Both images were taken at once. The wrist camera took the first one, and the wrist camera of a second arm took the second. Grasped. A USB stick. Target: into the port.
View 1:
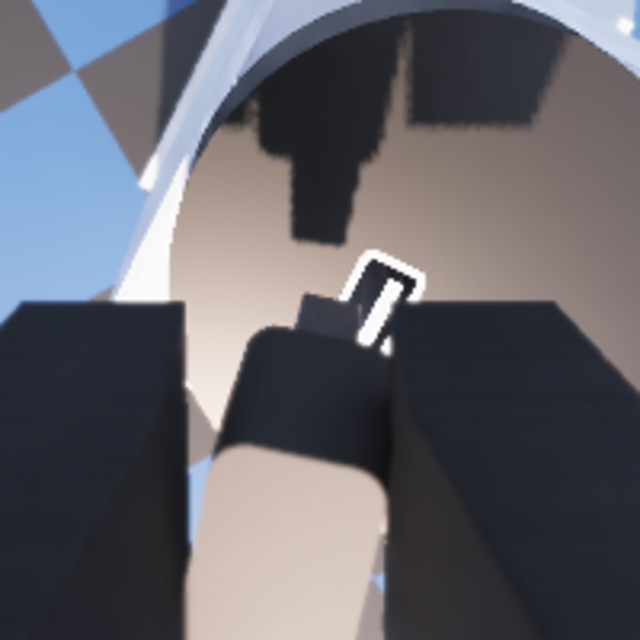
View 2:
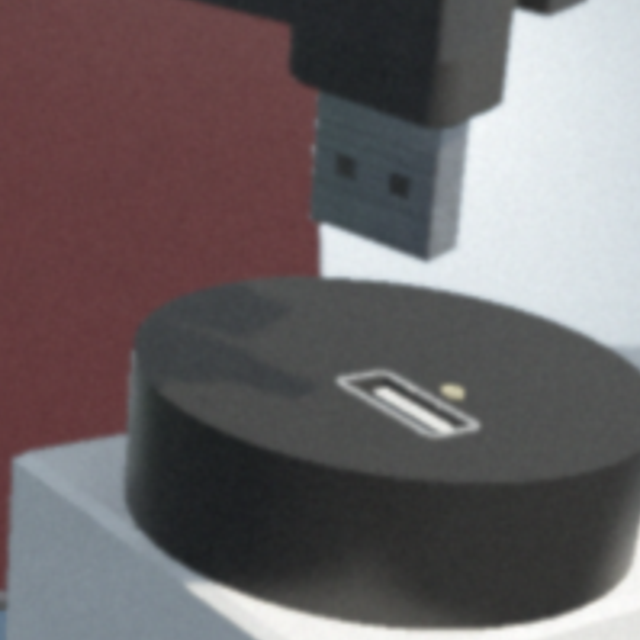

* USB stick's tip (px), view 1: [317, 371]
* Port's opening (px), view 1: [362, 328]
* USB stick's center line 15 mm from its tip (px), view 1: [300, 461]
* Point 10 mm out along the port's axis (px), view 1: [369, 373]
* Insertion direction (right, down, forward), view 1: [0.00, -0.28, 0.96]
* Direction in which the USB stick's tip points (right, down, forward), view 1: [0.10, -0.28, 0.95]
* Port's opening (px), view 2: [407, 403]
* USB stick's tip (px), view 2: [383, 235]
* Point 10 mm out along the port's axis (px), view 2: [422, 293]
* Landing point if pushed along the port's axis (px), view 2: [361, 410]
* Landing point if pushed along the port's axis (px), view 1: [313, 301]
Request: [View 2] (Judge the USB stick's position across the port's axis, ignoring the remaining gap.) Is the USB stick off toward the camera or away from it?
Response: toward
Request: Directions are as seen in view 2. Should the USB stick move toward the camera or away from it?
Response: away
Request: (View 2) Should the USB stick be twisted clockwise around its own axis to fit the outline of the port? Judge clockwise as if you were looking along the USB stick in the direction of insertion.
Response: Yes
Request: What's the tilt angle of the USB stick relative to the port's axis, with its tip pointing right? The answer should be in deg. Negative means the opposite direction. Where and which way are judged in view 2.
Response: 2
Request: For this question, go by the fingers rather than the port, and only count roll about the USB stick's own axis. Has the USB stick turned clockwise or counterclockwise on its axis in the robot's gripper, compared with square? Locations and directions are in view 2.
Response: Clockwise
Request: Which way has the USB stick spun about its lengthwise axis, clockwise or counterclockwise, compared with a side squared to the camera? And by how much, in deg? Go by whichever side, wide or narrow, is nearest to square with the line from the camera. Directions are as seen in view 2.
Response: 34° clockwise
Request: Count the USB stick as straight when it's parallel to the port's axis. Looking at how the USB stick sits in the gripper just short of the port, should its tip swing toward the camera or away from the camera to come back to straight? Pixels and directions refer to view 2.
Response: Its tip should swing 5° toward the camera.
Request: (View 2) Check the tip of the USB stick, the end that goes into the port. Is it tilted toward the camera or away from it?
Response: Away from it
